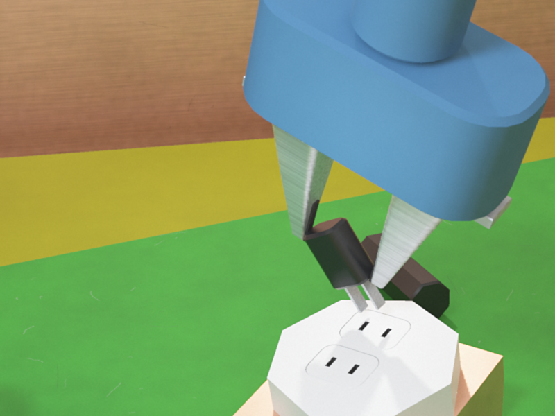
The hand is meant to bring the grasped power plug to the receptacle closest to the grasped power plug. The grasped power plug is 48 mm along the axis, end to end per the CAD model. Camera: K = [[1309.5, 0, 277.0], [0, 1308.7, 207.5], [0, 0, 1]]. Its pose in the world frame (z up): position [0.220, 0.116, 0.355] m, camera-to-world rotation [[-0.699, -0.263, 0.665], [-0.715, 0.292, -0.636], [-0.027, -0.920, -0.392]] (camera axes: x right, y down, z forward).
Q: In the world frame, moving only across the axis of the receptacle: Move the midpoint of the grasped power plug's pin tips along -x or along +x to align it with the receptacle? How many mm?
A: 5.7 mm -x
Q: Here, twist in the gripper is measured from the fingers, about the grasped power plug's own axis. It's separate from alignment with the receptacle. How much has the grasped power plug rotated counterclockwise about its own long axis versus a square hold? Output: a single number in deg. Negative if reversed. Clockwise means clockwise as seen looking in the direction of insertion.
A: -4.9
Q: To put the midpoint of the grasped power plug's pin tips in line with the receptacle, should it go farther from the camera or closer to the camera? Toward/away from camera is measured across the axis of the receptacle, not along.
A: closer
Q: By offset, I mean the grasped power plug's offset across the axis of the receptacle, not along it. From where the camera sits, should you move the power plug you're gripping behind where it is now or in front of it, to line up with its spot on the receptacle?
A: In front
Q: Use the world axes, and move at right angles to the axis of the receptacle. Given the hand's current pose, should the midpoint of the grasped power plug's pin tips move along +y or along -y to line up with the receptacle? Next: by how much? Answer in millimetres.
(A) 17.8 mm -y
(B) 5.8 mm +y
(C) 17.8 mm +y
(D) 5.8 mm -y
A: B
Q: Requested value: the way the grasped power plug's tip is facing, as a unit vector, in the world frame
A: [-0.44, -0.25, -0.86]
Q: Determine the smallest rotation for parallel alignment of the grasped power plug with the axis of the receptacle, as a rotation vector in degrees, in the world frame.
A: [5, -28, 6]
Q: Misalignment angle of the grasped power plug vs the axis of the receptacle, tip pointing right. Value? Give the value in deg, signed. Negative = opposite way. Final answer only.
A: 22.7
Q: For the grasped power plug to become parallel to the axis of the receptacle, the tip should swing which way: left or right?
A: left
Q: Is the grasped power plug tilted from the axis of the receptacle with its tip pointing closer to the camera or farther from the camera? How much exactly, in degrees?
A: 17.9 degrees closer
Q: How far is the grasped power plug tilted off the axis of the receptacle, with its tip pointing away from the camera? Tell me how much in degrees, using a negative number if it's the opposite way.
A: -17.9
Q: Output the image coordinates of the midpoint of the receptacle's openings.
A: (375, 329)
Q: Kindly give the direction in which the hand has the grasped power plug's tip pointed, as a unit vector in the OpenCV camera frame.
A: [0.51, 0.84, 0.20]
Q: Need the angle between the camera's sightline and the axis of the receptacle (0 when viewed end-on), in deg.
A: 52.1
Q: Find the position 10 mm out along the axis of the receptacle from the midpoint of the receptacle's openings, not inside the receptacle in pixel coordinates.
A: (373, 313)
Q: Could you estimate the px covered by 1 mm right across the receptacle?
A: 2.1
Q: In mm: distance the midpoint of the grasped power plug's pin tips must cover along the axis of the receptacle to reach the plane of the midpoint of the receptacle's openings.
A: 6.6 mm
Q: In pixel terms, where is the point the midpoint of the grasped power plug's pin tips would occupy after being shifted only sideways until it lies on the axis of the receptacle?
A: (373, 318)
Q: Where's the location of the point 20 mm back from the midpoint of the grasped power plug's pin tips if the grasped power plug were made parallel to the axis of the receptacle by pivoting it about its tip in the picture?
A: (368, 275)
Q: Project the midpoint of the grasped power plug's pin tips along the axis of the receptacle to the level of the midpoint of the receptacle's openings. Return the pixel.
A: (374, 318)
